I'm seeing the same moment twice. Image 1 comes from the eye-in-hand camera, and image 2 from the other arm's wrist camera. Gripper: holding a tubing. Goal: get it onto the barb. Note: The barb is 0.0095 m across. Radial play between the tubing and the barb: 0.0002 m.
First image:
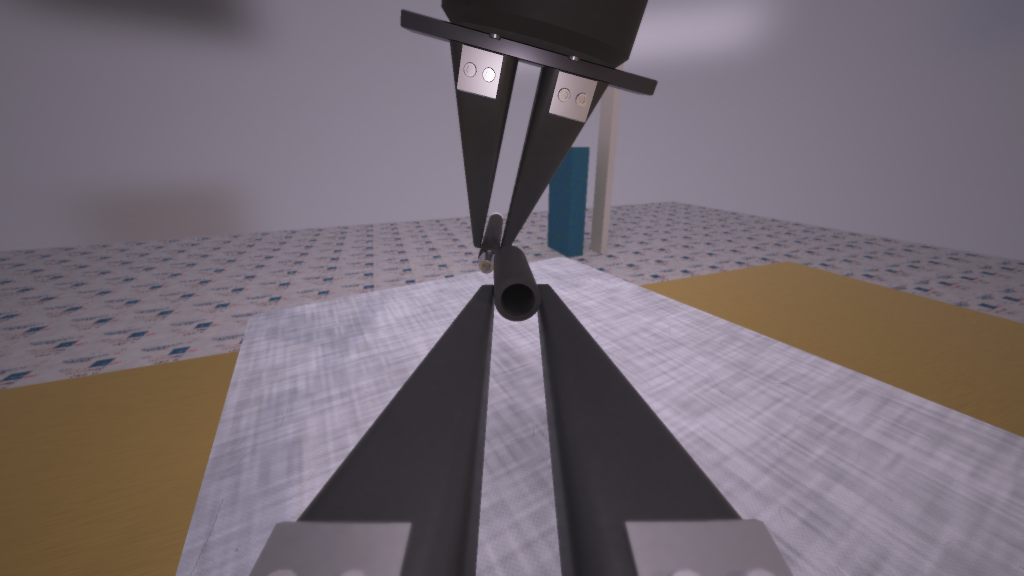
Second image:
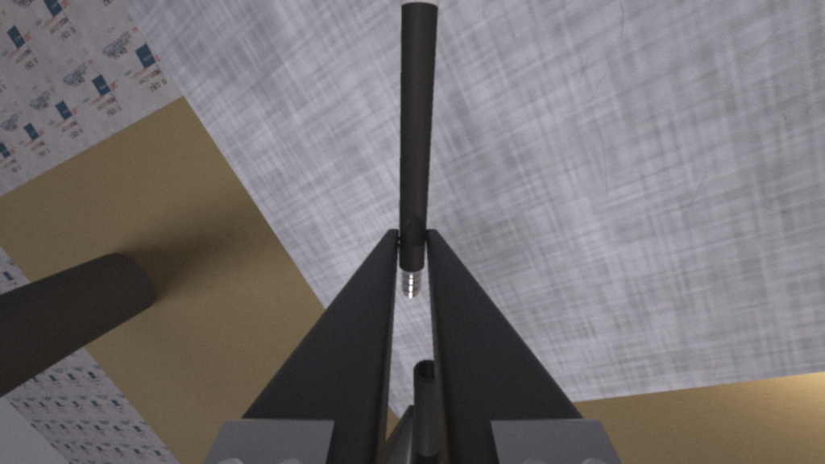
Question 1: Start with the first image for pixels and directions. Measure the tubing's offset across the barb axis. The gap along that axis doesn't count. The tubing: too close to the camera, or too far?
Too close

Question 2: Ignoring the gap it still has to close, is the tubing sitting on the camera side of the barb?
Yes

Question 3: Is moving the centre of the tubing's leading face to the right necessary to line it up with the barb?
No

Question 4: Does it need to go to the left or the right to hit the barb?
left

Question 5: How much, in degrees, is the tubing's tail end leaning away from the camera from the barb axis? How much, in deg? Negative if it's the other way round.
-6

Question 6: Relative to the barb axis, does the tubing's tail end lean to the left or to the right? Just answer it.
Right

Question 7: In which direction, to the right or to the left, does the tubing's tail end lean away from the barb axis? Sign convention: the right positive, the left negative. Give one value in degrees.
3
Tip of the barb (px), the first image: (486, 266)
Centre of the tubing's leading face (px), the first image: (509, 261)
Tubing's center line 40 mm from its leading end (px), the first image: (516, 293)
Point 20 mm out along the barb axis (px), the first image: (483, 282)
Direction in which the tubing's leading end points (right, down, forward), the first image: [-0.06, -0.31, 0.95]
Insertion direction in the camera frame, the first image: [0.00, -0.40, 0.92]
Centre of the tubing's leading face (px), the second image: (428, 370)
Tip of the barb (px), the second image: (410, 292)
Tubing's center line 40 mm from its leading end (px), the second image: (427, 433)
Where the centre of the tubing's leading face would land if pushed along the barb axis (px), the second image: (432, 316)
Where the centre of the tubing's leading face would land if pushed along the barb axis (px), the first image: (510, 241)
